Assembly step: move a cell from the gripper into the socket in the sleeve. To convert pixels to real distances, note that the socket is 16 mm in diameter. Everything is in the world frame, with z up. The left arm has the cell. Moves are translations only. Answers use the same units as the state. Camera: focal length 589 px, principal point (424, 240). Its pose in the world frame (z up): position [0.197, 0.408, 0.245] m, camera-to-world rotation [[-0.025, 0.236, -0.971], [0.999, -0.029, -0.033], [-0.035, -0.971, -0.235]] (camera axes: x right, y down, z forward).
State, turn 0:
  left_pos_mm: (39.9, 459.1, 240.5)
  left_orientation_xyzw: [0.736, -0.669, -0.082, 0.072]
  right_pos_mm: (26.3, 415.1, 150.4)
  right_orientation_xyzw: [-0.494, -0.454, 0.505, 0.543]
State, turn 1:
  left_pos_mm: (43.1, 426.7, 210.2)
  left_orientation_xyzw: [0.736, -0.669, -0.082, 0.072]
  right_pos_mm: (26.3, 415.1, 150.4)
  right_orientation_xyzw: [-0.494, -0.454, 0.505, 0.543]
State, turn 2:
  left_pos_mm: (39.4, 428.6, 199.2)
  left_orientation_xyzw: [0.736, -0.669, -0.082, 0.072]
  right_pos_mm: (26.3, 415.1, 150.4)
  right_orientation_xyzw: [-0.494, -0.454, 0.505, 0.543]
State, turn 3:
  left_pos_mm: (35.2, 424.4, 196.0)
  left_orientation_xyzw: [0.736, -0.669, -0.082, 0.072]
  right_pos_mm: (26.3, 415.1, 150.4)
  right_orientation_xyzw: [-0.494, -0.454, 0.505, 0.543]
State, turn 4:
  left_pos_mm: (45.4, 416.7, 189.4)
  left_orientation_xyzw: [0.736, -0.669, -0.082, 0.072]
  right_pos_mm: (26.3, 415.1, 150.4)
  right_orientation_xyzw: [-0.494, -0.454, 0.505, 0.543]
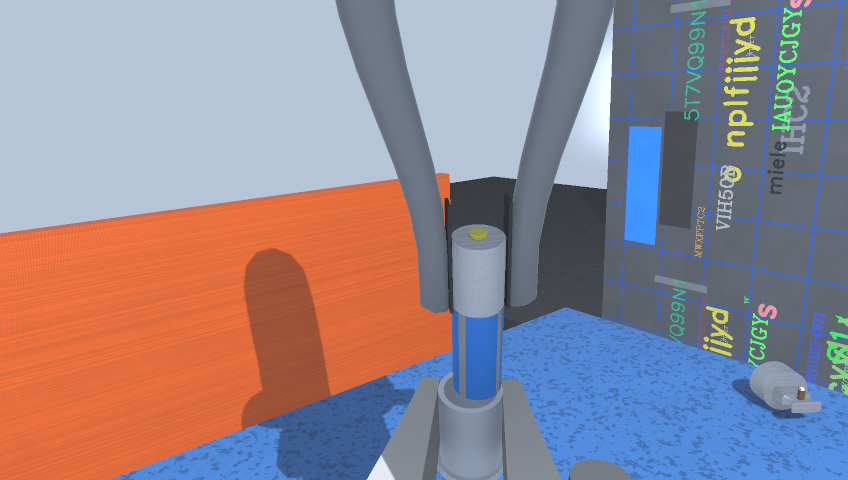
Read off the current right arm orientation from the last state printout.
[-0.494, -0.454, 0.505, 0.543]
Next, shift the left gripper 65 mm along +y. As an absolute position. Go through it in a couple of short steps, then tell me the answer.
Now at (45.4, 416.7, 189.4)
Move by (0.0, 65.0, 0.0)
x: 45.4 + 0.0 = 45.4
y: 416.7 + 65.0 = 481.7
z: 189.4 + 0.0 = 189.4
Final answer: (45.4, 481.7, 189.4)
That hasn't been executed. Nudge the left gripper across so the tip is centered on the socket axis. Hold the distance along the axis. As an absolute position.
(45.3, 414.7, 189.4)
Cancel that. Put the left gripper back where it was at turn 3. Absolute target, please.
(35.2, 424.4, 196.0)
